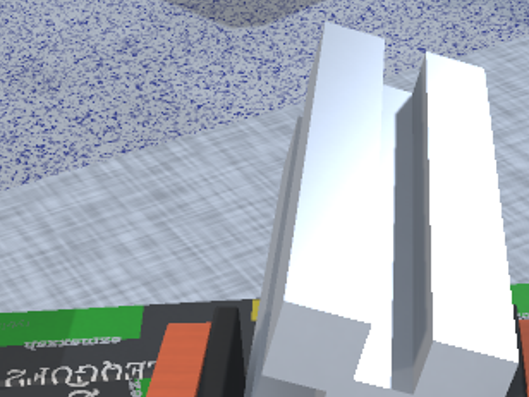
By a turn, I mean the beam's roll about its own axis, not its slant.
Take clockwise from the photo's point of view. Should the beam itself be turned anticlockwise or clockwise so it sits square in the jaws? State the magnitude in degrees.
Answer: Anticlockwise, 18°

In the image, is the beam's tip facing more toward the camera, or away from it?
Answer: Away
